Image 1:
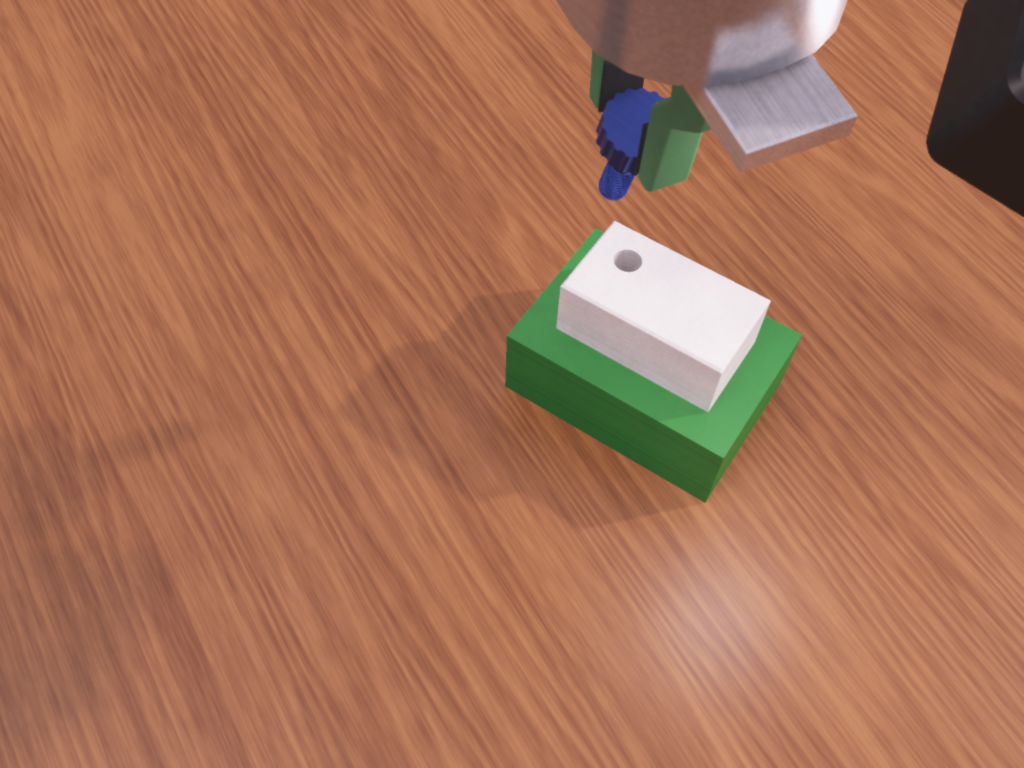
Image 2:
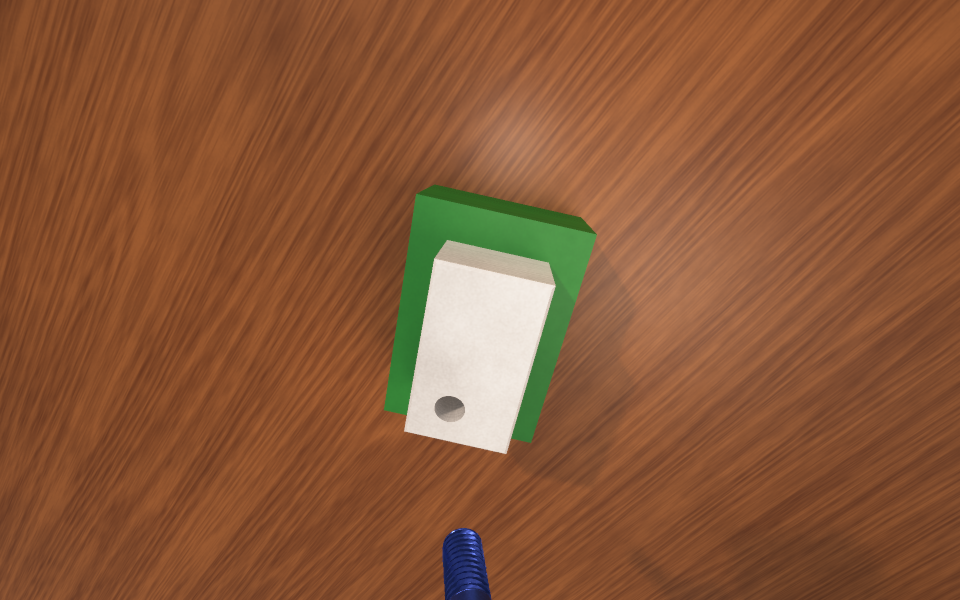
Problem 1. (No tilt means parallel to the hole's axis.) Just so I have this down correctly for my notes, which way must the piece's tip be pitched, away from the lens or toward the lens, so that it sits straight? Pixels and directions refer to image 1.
Toward
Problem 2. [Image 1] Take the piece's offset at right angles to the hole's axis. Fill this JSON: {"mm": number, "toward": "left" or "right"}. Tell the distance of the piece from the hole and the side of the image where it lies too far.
{"mm": 7.5, "toward": "left"}
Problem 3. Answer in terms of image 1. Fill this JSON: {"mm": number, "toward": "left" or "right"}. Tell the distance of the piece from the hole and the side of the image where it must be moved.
{"mm": 7.5, "toward": "right"}
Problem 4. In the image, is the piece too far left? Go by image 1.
Yes
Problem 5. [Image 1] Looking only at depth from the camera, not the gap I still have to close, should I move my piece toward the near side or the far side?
Toward the far side.
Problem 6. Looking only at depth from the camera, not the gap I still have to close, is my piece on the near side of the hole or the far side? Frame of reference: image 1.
It's on the near side.
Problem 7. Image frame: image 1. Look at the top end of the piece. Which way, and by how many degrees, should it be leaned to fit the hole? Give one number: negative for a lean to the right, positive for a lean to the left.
+9°
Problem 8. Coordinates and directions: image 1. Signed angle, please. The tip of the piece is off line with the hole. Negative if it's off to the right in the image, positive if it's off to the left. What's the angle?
9°
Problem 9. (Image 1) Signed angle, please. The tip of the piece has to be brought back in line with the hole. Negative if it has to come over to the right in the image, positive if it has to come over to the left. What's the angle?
-9°
